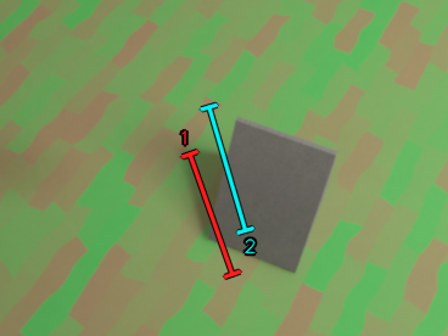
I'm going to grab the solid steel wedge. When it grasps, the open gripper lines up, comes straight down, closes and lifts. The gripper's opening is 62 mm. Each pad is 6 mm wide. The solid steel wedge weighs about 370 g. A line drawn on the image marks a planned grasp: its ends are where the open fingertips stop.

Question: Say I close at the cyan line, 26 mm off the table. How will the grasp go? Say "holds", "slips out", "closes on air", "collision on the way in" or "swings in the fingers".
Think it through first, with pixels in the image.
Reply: Open fingertips: [209, 107] and [245, 230]
Way in: clear.
The fingers overlap it by 6 mm from their tips.
They meet a corner or a slope.
That's too steep for friction to hold.
Answer: slips out
